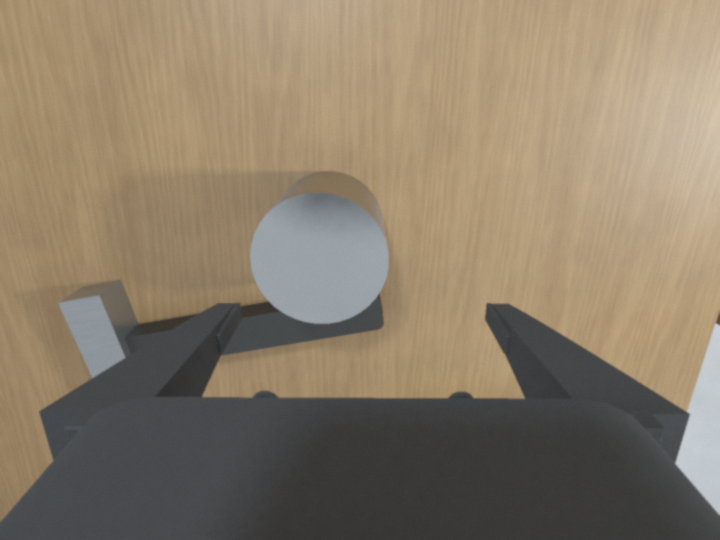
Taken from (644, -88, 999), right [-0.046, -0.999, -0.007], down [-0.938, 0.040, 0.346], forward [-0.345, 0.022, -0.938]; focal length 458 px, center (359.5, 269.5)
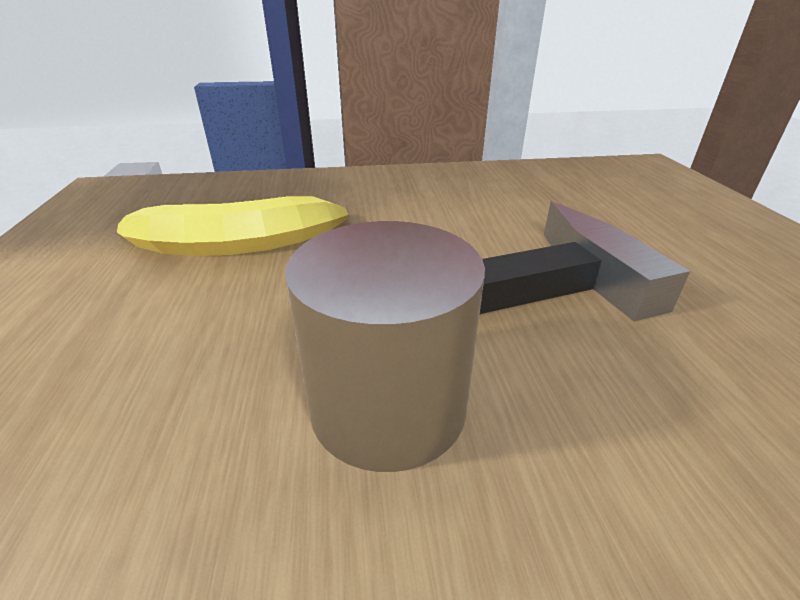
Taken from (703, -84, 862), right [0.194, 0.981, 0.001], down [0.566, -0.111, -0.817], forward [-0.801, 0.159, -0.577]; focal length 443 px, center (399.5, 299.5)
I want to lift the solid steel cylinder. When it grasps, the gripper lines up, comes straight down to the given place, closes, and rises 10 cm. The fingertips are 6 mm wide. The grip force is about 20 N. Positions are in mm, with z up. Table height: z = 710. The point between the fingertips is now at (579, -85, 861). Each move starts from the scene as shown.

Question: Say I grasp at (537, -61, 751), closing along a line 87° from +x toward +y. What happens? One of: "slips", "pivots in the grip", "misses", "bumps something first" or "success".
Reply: slips

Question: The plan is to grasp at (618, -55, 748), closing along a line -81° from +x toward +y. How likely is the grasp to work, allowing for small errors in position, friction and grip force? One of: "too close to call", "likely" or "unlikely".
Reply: unlikely

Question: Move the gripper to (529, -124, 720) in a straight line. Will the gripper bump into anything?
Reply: Yes

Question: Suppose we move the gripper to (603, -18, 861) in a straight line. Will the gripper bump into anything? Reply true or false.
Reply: false

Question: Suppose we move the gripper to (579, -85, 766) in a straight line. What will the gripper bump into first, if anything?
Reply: The solid steel cylinder

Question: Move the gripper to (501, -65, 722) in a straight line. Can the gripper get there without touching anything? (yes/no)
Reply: no
